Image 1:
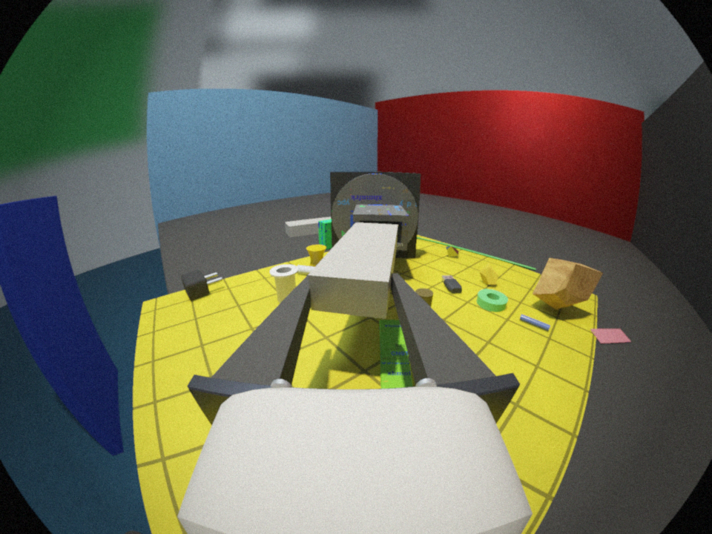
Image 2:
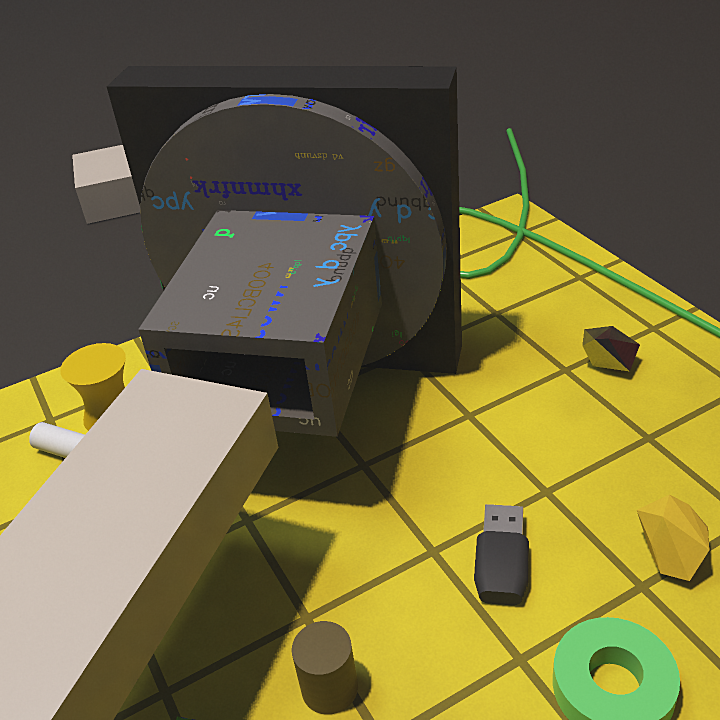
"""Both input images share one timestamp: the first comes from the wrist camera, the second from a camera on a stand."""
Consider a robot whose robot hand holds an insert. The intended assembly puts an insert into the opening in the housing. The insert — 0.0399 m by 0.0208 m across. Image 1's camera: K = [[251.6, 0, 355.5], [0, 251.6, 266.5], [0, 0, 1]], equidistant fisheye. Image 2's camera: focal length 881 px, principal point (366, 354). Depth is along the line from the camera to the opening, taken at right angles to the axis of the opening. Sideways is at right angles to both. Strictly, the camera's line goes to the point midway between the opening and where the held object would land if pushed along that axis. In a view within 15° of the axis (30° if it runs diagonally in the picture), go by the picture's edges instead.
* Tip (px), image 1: (376, 234)
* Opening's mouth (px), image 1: (380, 232)
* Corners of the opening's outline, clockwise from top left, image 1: (359, 220), (402, 221), (401, 244), (359, 243)
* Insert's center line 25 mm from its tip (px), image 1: (373, 241)
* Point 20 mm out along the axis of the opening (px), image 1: (381, 237)
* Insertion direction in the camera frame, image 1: [0.05, -0.38, 0.92]
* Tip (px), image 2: (209, 408)
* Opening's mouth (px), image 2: (239, 384)
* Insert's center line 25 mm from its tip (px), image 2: (165, 470)
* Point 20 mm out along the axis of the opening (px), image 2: (217, 431)
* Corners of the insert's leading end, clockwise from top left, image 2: (141, 368), (267, 392), (278, 447), (157, 421)
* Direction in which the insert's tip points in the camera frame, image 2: [0.35, -0.61, 0.71]
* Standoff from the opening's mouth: 12.4 mm
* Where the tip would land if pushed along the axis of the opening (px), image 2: (224, 379)
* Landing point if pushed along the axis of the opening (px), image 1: (376, 231)
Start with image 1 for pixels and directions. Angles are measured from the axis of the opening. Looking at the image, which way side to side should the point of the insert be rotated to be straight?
Left
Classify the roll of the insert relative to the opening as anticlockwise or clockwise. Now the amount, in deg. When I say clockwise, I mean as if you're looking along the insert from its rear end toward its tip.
0 degrees
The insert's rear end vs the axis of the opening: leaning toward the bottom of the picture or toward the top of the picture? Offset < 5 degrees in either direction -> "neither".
neither
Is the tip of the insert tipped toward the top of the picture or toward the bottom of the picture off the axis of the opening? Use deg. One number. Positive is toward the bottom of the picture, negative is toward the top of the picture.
0
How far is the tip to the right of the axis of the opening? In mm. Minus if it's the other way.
-4.7
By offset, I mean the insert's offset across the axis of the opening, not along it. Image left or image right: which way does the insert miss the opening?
Image left
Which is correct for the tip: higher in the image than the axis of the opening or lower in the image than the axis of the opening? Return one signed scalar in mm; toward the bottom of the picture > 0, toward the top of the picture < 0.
-1.3
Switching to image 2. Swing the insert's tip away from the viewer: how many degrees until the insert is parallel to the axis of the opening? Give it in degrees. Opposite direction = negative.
4
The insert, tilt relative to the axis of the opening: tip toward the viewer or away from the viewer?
Toward
